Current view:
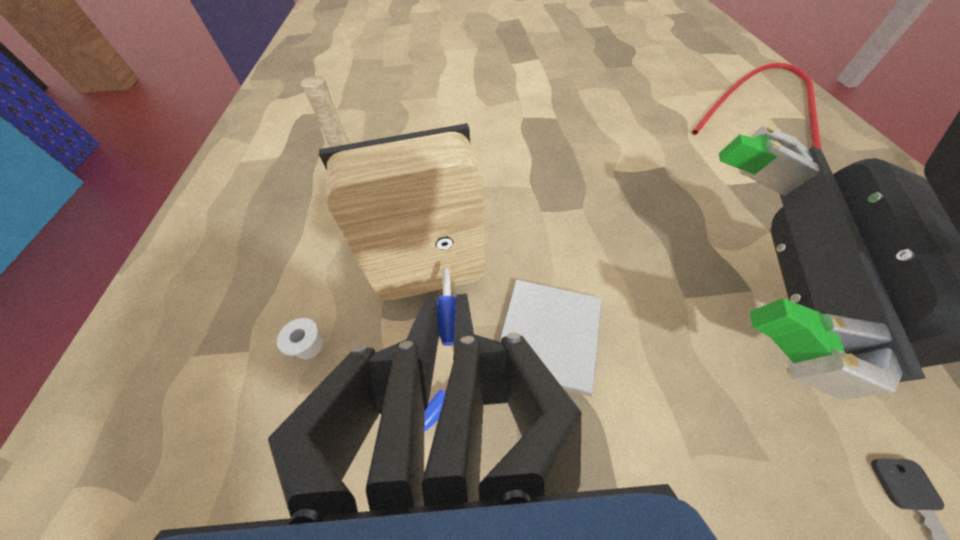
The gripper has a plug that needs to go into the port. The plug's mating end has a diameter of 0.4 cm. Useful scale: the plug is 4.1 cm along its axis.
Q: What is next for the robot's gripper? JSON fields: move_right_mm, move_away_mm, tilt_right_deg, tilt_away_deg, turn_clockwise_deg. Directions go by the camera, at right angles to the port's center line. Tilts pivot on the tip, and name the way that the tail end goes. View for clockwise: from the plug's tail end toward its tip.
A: {"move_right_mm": 2.5, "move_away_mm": -1.0, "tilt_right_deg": 10, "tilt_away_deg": -7, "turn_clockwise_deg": 0}
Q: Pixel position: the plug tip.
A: [445, 268]
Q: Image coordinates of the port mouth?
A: [444, 244]
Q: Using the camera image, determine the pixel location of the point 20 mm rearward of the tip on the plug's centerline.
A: [447, 303]
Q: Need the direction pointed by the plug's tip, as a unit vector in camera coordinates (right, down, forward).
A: [-0.08, -0.88, 0.46]
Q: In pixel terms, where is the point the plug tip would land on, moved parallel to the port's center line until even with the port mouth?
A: [440, 246]
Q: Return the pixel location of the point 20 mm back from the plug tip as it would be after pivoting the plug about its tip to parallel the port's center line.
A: [453, 300]
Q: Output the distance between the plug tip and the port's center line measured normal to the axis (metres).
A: 0.0027
